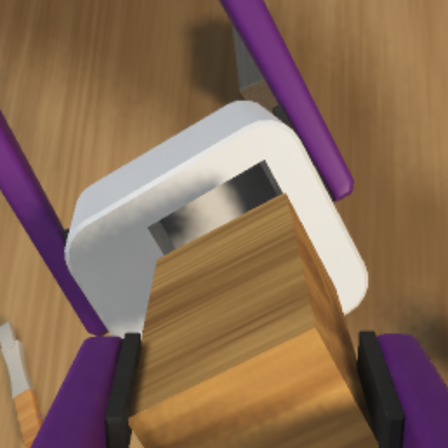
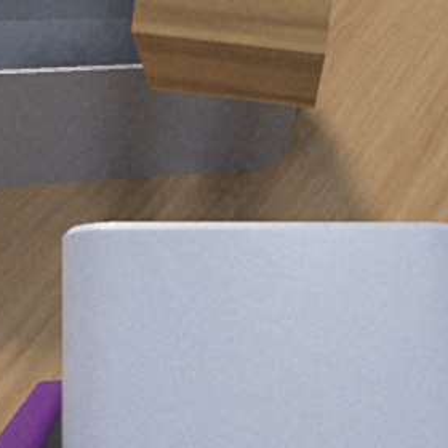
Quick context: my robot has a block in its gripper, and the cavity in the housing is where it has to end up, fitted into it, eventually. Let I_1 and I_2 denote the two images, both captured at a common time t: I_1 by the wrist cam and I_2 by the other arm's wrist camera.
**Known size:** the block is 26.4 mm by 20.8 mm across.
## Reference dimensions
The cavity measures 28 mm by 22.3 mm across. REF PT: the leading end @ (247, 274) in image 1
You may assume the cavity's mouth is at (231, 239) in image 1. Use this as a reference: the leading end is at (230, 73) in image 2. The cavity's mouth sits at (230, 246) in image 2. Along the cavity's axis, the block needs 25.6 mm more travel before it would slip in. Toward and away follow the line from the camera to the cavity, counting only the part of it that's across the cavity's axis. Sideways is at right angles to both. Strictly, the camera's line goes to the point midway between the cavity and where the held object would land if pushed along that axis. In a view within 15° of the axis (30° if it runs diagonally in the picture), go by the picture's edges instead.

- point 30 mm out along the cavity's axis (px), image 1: (249, 279)
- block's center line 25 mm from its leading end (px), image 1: (250, 328)
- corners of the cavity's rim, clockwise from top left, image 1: (147, 227), (264, 159), (314, 250), (200, 315)
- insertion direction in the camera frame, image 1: [-0.10, -0.36, 0.93]
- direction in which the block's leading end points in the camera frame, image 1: [0.00, -0.43, 0.90]
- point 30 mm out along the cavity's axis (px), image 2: (230, 42)
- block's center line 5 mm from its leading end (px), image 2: (234, 39)
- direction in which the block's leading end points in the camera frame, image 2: [-0.12, 0.99, -0.03]
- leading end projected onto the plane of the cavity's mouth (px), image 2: (230, 246)
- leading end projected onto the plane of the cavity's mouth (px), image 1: (232, 240)
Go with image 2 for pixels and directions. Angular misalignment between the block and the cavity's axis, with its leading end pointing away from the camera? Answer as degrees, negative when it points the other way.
-1
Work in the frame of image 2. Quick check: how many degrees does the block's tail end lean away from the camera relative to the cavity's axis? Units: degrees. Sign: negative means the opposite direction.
+1
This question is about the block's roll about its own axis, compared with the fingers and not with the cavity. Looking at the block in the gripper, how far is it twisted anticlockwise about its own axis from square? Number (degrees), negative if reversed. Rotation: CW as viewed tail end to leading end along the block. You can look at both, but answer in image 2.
+28
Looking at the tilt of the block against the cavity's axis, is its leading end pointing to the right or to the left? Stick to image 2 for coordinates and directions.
left
